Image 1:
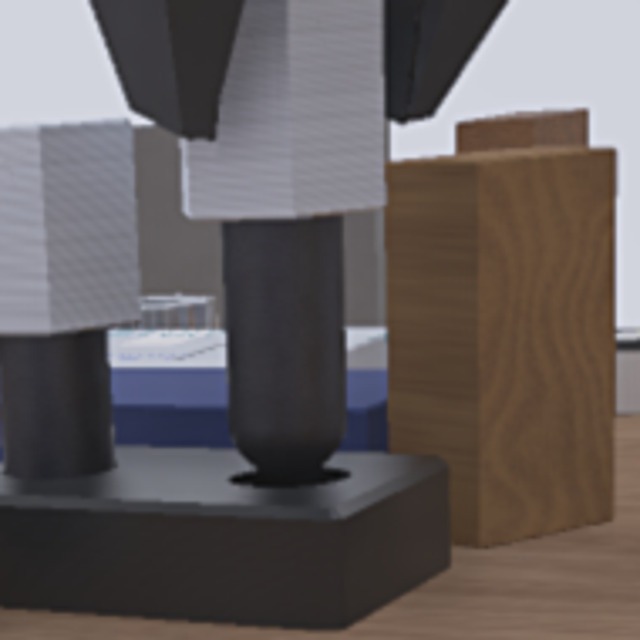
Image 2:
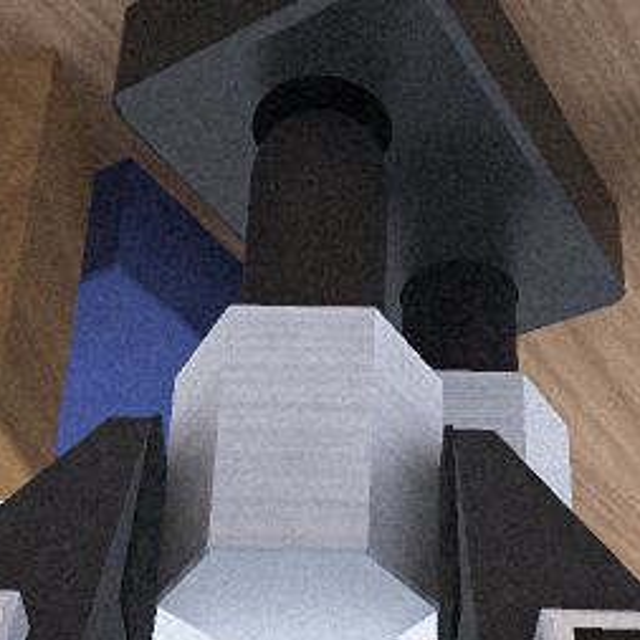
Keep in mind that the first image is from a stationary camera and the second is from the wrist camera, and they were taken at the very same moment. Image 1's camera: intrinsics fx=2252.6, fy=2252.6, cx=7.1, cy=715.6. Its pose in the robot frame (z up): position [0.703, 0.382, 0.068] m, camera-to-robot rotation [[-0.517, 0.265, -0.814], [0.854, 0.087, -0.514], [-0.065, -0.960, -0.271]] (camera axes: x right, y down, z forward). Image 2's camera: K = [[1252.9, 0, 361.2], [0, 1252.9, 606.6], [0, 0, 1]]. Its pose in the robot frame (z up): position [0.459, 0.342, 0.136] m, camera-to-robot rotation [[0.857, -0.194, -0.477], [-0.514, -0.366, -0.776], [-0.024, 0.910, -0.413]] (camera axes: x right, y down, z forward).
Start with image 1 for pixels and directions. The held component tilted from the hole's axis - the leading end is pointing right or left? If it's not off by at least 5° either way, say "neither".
neither
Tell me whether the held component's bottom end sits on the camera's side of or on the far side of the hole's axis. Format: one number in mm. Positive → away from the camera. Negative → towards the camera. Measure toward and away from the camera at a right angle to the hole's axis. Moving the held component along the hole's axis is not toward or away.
0.0
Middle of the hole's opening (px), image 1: (289, 476)
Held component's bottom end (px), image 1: (289, 476)
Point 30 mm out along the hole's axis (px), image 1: (283, 281)
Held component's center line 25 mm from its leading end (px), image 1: (284, 313)
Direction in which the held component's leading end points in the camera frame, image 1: [0.06, 0.96, 0.27]
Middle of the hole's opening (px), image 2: (322, 131)
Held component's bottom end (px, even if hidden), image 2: (322, 132)
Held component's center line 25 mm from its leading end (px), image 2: (314, 278)
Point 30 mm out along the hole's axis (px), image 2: (313, 309)
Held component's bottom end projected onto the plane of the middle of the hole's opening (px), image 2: (322, 131)
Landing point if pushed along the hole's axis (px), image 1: (289, 477)
